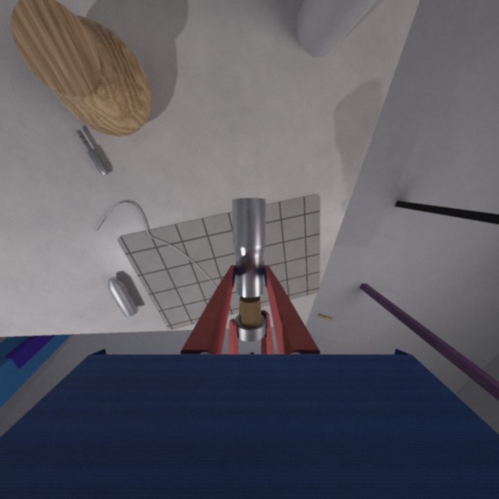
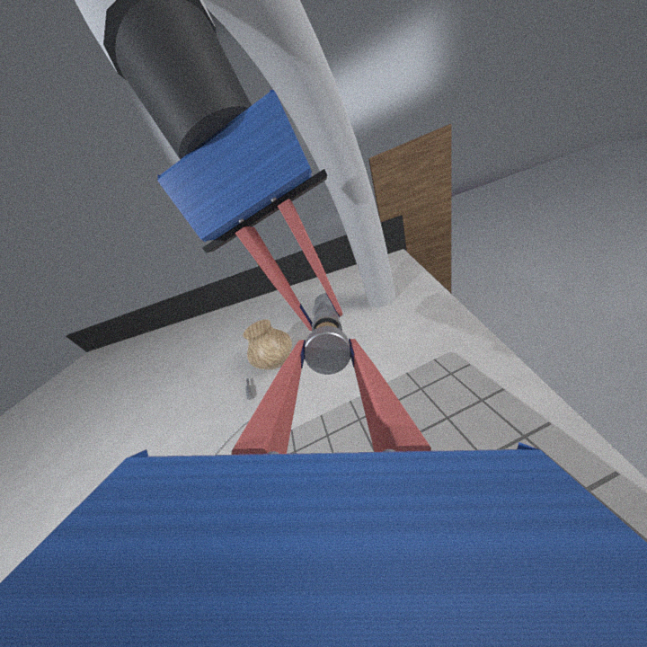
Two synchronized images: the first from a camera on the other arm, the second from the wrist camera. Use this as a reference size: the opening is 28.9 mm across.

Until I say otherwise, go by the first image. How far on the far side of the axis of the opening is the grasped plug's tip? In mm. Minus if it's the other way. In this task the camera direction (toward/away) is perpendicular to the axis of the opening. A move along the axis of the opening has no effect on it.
0
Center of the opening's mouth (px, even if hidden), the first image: (250, 291)
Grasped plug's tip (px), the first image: (249, 297)
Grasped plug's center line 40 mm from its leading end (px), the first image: (250, 327)
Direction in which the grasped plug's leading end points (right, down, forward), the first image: [-0.01, -0.99, -0.17]
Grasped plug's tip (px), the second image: (326, 333)
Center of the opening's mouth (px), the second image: (326, 330)
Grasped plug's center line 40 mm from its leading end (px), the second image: (327, 351)
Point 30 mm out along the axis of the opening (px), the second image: (327, 342)
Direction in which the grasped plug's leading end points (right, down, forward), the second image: [0.00, -0.34, 0.94]
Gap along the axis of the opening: 9 mm
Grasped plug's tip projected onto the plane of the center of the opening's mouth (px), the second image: (326, 330)
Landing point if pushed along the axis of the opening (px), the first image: (249, 291)
